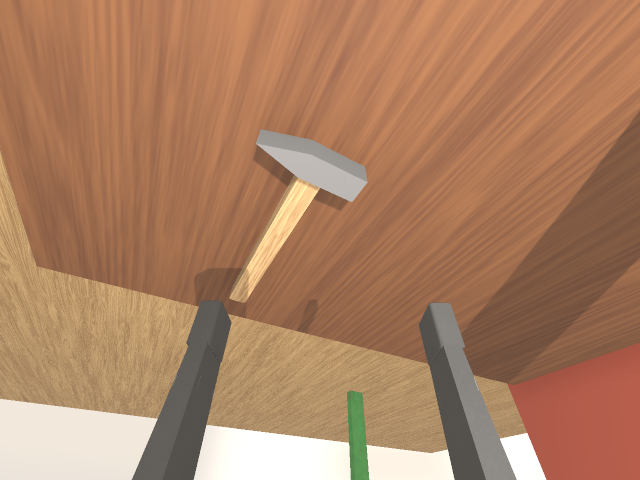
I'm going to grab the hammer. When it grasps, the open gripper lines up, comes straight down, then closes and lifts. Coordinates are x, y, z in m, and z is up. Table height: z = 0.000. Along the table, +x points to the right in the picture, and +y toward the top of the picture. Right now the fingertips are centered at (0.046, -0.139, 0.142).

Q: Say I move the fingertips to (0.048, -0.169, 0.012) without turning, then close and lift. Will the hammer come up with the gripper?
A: Yes

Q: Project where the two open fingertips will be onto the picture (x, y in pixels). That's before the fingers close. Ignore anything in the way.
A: (279, 182) and (375, 182)

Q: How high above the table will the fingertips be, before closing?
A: 0.012 m
